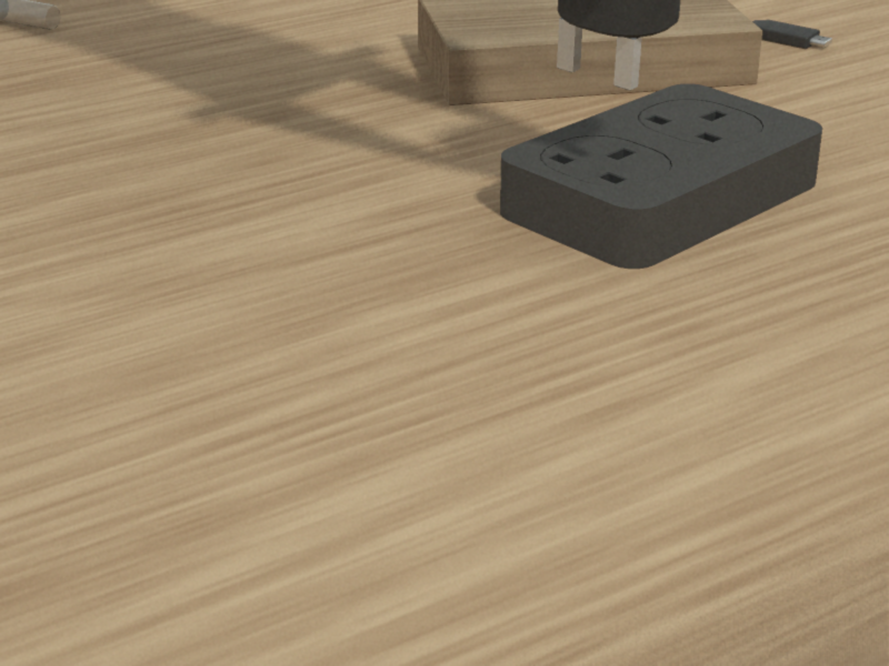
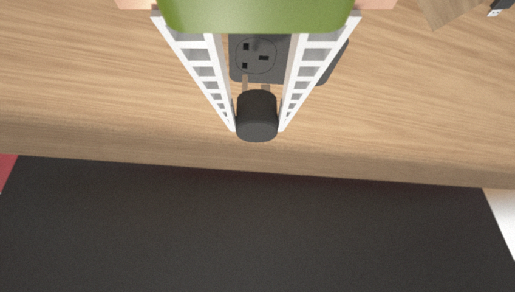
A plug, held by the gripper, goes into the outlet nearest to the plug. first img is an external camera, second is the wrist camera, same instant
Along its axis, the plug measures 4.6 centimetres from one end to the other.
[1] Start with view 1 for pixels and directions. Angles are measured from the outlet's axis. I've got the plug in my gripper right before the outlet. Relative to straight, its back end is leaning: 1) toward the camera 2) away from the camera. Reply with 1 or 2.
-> 1
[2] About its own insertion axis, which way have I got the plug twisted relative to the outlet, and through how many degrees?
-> Counterclockwise, through 6.0 degrees.
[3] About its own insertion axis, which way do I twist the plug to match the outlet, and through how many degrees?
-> Clockwise, through 6.0 degrees.
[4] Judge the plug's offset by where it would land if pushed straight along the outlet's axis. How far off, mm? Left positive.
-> -1.2 mm
